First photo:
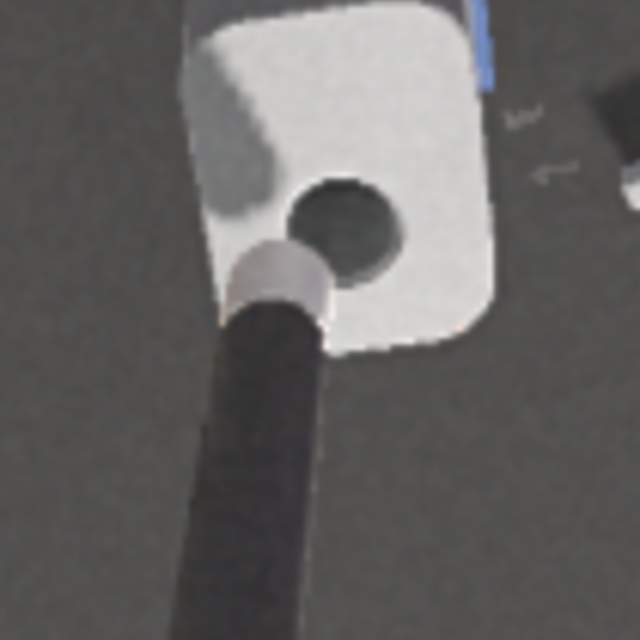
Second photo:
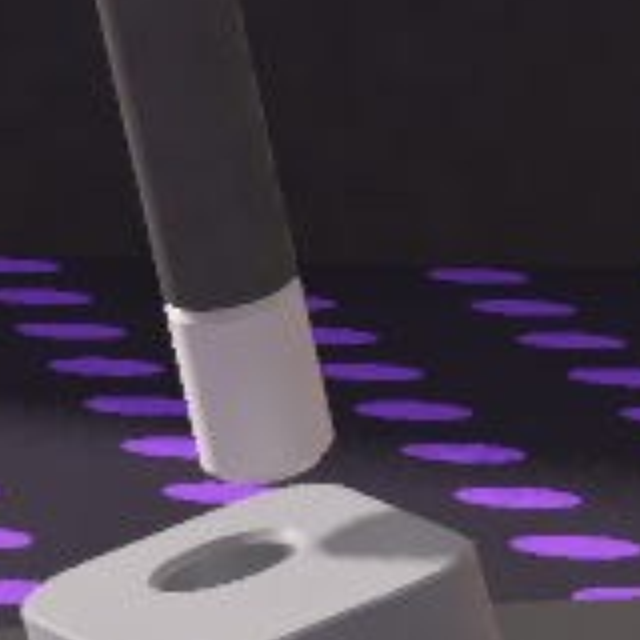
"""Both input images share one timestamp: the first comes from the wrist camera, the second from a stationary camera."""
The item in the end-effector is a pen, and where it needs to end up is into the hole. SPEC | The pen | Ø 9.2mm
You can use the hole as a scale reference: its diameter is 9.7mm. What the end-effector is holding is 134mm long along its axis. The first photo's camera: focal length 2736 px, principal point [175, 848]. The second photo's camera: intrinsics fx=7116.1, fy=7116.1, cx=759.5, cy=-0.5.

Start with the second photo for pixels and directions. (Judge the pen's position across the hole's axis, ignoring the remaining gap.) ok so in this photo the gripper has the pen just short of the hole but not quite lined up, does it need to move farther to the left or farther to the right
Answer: farther to the left
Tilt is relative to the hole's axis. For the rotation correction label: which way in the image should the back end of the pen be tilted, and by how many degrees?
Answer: Left, 4°
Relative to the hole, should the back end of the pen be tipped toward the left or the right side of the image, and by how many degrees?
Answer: Toward the left side, 4 degrees
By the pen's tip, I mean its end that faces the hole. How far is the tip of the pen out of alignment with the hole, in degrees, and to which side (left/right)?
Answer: 4 degrees, left
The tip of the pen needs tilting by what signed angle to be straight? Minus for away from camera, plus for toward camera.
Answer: +7°
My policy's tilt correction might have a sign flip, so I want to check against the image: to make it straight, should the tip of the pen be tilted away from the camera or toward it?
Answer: The tip should be tilted toward the camera.
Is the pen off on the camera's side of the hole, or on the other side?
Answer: the other side
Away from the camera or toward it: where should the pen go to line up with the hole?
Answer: Toward it
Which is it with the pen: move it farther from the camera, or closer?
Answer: Move it closer to the camera, 3.3 mm.
